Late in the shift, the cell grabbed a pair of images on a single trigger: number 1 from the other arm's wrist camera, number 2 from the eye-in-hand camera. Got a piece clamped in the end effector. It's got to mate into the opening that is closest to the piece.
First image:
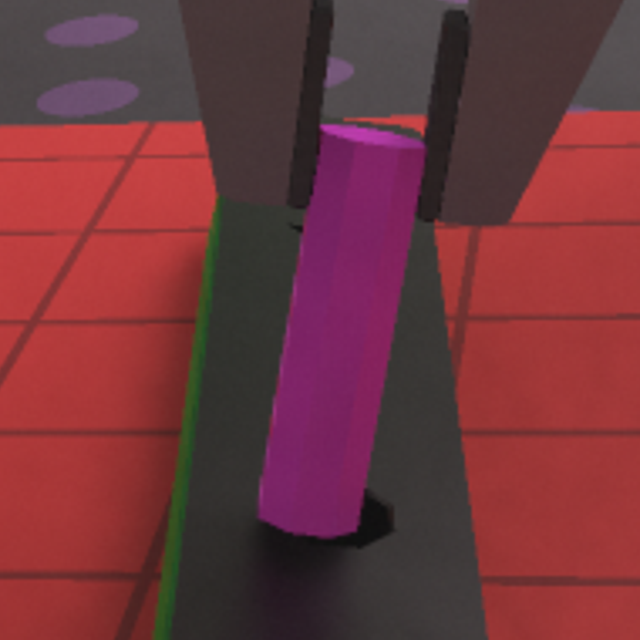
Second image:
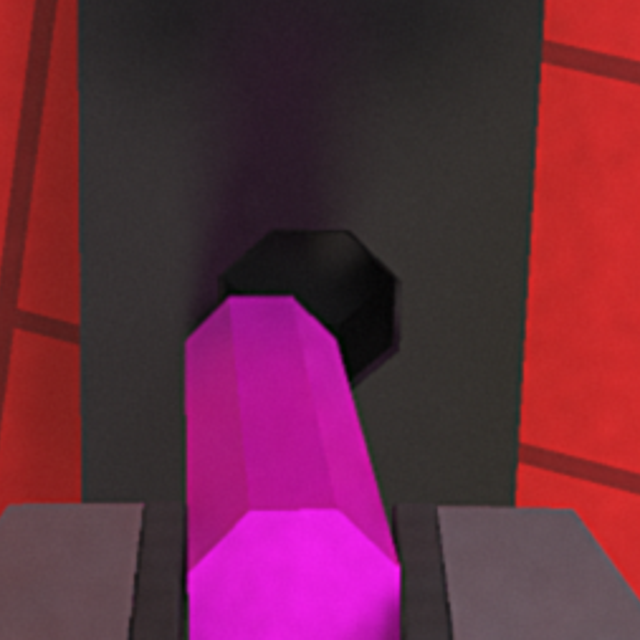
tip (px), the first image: [306, 517]
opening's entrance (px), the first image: [335, 512]
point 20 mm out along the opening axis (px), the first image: [360, 348]
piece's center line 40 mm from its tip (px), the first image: [372, 141]
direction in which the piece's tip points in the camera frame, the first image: [-0.17, 0.95, 0.27]
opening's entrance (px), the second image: [308, 313]
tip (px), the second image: [260, 371]
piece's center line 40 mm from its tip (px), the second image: [294, 610]
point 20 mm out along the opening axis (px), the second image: [313, 476]
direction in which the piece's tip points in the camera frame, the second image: [-0.01, -0.04, 1.00]
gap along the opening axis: 1.4 mm
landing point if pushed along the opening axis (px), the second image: [261, 360]
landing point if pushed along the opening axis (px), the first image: [305, 528]
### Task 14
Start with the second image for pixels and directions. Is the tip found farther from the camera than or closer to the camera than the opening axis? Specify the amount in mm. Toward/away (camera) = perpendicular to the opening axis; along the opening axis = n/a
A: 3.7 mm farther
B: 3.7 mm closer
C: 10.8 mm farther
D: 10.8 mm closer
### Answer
A
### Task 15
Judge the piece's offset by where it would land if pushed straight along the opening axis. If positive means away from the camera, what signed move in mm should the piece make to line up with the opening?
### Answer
-3.7 mm
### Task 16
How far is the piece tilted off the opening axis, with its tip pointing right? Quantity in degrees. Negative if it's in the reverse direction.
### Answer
-3
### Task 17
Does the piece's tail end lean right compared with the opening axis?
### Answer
yes
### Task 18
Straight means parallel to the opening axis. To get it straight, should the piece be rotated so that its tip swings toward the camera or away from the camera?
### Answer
Toward the camera
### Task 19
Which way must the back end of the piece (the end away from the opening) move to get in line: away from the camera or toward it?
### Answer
Away from the camera
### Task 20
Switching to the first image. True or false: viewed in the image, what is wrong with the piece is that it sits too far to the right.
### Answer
False
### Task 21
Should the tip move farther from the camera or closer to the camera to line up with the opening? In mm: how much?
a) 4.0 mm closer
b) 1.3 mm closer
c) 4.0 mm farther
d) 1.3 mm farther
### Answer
c
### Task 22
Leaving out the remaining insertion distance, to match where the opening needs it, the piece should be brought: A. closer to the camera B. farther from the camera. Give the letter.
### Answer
B
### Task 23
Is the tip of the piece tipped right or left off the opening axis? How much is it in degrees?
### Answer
left, 2°
